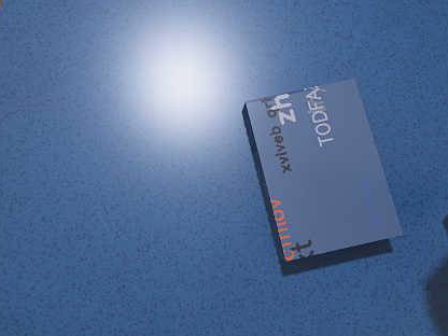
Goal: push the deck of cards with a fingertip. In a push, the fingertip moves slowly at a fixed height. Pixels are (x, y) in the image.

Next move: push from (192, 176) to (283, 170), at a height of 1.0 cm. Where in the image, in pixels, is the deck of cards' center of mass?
(316, 168)

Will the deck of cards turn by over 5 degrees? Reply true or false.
false
